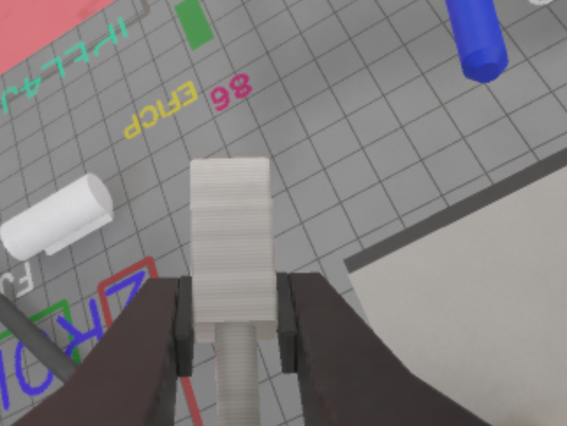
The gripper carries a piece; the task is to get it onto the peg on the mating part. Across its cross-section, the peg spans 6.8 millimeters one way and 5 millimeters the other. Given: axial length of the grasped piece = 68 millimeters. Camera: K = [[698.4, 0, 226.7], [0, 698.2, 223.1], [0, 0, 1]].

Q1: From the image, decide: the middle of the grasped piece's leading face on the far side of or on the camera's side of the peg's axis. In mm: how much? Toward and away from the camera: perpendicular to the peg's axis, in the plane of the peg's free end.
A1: Far side, 9.8 mm
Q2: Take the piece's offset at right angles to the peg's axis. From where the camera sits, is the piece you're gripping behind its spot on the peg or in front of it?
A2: Behind
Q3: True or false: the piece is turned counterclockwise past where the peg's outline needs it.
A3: False
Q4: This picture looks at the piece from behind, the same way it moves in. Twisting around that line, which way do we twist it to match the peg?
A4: Counterclockwise.
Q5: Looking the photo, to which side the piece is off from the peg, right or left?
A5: Left
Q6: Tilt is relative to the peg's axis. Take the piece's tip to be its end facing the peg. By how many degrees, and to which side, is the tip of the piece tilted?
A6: 3° to the right
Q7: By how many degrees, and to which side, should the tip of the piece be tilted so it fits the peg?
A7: 3° to the left
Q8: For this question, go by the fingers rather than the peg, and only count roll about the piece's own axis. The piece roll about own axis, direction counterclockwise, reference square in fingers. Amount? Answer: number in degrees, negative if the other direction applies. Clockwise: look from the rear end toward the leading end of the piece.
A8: 0
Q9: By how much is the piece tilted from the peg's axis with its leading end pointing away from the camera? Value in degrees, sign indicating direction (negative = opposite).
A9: -1
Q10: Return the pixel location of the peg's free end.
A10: (487, 73)
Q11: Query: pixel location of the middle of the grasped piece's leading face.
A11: (230, 176)
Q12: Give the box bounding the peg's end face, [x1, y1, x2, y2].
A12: [475, 62, 499, 82]
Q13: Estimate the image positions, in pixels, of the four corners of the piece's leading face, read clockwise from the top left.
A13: (189, 158), (269, 155), (266, 192), (195, 195)
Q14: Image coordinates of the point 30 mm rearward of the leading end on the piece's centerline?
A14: (238, 406)
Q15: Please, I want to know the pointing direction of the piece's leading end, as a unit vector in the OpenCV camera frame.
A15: [-0.03, -0.93, 0.35]
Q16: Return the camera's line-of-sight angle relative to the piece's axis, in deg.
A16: 65°
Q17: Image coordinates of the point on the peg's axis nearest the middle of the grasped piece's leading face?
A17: (491, 90)
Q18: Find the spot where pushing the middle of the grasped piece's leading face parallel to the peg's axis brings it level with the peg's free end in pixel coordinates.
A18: (228, 161)
